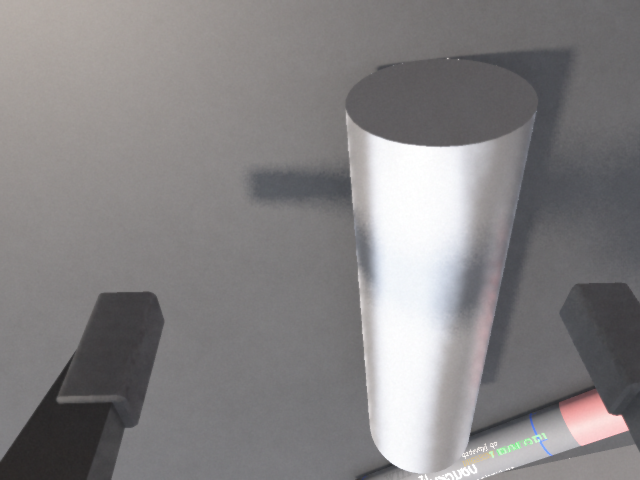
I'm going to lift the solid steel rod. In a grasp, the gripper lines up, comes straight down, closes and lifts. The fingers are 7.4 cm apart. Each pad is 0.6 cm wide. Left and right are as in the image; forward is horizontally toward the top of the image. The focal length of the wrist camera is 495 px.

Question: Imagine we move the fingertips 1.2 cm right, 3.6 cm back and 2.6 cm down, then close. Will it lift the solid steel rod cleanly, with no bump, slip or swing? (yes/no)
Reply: yes

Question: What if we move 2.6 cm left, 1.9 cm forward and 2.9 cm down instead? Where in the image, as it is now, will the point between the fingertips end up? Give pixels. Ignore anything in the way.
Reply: (226, 131)

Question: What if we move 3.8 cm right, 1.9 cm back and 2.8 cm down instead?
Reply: (500, 265)

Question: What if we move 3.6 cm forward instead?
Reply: (381, 123)

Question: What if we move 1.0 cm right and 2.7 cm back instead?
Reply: (402, 383)
